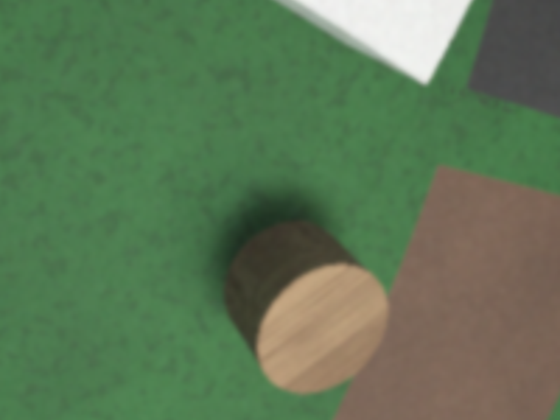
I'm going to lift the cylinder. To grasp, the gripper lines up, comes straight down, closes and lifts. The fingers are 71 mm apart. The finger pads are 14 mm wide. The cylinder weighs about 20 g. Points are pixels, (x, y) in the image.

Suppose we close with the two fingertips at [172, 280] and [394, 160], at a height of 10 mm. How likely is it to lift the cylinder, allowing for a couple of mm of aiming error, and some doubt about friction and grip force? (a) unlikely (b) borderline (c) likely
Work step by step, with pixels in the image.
Way in: clear.
The fingers overlap it by 18 mm from their tips.
They only catch its edge, so the first finger pushes it aside.
Answer: a
